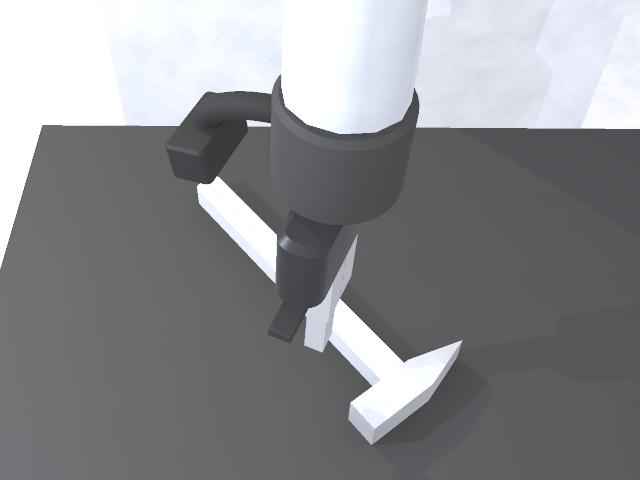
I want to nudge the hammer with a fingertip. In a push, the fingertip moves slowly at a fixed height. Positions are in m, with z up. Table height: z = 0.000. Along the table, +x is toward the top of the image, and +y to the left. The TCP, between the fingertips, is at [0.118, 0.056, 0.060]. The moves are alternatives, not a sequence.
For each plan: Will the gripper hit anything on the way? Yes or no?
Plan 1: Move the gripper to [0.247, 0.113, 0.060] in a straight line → No
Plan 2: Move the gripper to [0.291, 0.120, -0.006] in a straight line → Yes
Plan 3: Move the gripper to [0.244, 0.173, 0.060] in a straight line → No
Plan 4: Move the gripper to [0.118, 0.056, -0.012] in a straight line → Yes
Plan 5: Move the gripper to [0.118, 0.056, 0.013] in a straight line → No
